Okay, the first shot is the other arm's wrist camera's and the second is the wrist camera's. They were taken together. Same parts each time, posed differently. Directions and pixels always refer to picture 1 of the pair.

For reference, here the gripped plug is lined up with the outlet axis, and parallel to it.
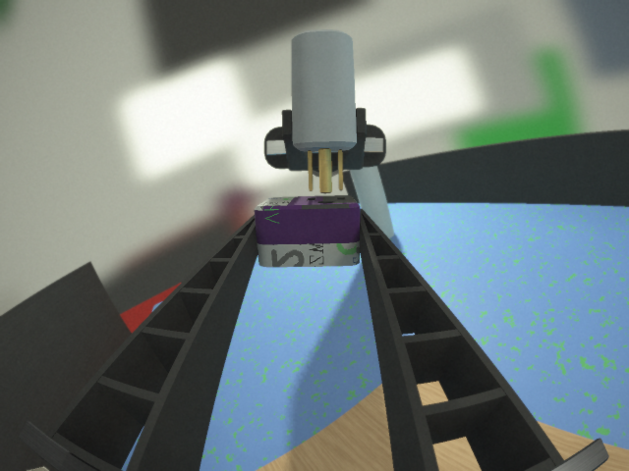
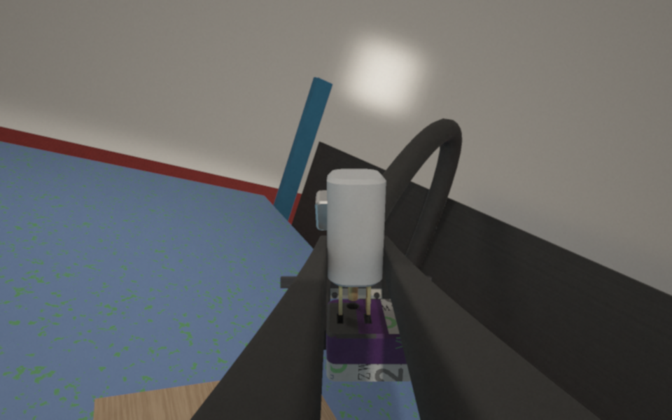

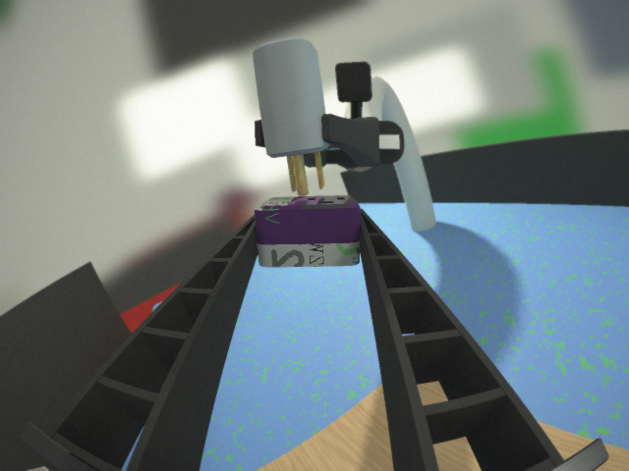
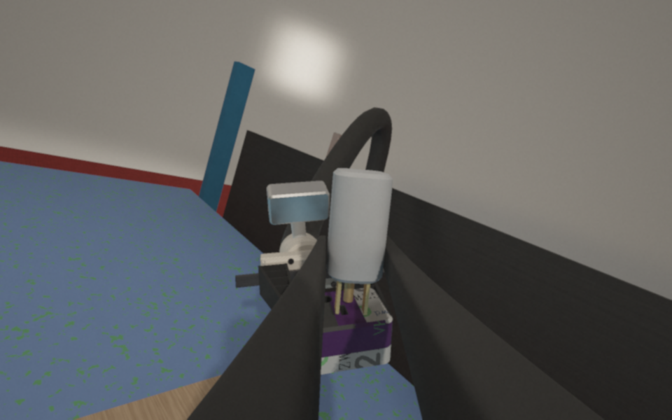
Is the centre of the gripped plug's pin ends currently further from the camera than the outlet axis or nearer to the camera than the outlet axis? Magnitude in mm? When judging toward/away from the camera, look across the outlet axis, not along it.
8 mm further

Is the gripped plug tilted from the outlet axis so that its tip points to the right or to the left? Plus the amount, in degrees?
6.2° right

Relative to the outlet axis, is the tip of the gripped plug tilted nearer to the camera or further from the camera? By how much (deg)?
6.0° further
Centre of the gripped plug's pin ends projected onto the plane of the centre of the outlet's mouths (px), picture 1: (306,198)
